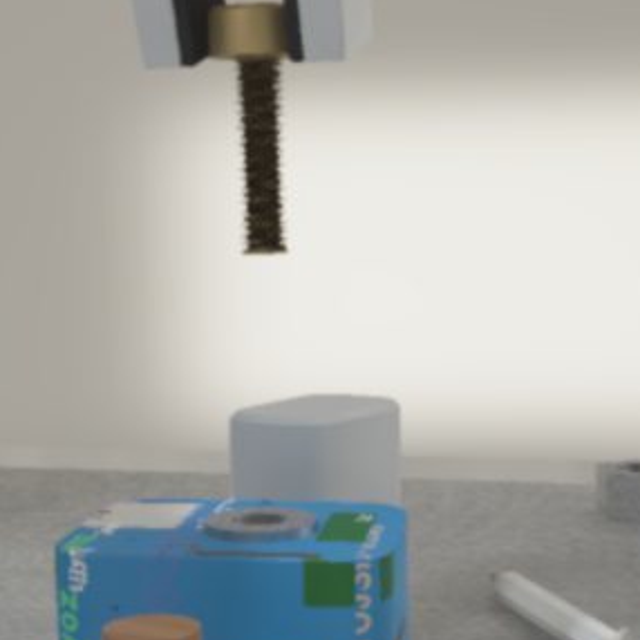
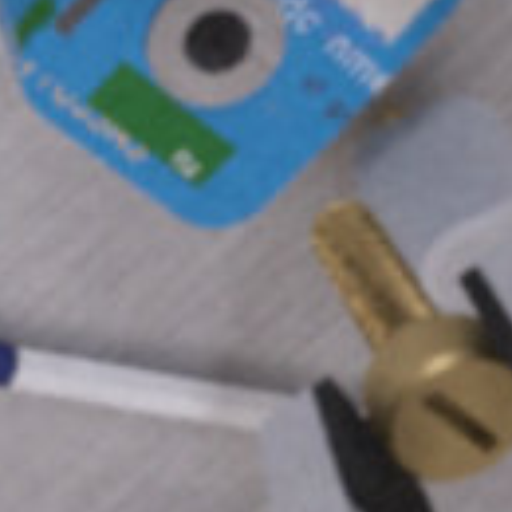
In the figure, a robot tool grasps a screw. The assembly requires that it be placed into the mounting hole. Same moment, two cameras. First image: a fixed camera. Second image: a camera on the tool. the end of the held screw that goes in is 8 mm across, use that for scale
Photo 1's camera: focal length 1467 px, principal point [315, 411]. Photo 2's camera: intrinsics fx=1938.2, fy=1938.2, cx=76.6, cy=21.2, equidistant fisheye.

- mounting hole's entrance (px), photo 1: [260, 519]
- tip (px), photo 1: [265, 253]
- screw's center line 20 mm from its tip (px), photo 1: [260, 125]
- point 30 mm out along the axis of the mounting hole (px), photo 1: [256, 331]
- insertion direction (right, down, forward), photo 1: [0.01, 0.99, 0.14]
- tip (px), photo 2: [342, 230]
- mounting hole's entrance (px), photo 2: [217, 41]
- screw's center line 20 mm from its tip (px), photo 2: [401, 324]
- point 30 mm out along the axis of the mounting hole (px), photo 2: [285, 151]
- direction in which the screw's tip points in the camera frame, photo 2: [-0.18, -0.38, 0.91]
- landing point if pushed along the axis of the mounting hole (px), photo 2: [241, 67]
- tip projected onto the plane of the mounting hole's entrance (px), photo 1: [269, 512]
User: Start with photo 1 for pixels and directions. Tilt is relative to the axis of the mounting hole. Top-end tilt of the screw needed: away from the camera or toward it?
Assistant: The top end needs tilting 2° away from the camera.
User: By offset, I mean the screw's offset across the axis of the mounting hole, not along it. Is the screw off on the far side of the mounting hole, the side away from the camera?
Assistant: Yes
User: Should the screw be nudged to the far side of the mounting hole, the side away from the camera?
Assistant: No
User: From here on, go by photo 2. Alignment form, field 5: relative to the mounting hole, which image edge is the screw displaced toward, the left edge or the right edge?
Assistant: Right edge
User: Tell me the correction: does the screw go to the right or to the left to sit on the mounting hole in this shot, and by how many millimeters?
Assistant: To the left, 3.3 millimeters
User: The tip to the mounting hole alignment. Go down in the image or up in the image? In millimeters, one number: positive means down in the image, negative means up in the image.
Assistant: -3.9
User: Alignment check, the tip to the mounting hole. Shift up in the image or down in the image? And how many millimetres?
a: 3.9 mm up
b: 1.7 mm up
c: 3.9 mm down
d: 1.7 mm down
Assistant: a
